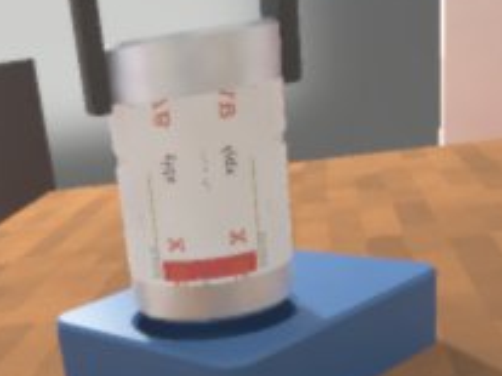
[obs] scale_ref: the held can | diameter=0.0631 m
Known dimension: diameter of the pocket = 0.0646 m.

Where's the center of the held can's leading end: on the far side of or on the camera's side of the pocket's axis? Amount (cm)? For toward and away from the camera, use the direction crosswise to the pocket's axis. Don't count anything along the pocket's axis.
Can't tell exactly from this view: somewhere between 0.70 cm to the camera's side and 0.60 cm to the far side. I'd look again from closer, or from another side.

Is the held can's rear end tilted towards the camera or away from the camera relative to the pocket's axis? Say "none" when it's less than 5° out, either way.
none

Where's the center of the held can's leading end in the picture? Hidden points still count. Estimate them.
[213, 297]

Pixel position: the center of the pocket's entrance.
[214, 310]

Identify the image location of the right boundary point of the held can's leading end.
[288, 289]

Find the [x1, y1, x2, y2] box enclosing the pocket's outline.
[135, 286, 296, 338]

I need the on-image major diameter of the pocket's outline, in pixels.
162

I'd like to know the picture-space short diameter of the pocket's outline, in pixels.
49

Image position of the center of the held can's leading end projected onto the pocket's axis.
[213, 297]

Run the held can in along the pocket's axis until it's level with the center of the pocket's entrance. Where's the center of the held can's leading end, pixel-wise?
[215, 311]
